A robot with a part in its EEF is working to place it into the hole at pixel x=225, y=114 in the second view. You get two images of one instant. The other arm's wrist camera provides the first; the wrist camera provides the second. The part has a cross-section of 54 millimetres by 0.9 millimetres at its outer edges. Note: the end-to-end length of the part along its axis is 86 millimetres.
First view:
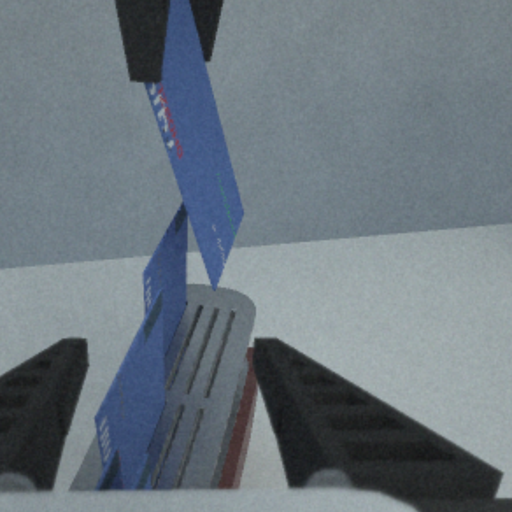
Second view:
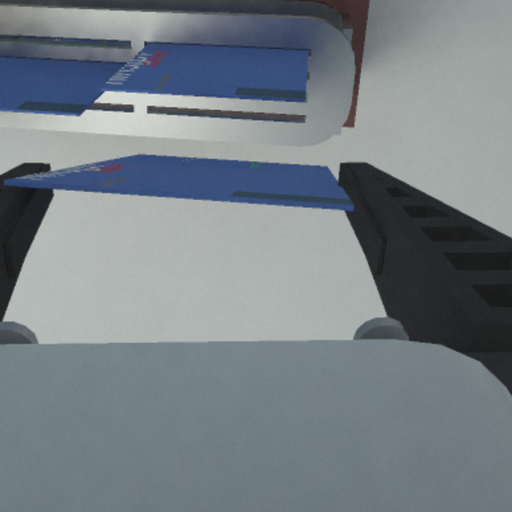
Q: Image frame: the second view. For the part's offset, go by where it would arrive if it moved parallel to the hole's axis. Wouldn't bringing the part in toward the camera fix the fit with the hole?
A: No
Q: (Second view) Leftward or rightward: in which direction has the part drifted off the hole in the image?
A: Rightward
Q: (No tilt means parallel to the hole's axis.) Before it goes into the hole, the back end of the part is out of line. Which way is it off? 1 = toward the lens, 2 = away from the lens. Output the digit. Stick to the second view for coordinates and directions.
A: 1
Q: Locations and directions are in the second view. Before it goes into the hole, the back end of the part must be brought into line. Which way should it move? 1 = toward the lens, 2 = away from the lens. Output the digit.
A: 2
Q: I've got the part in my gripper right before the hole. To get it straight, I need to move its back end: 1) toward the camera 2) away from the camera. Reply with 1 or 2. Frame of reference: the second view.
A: 2
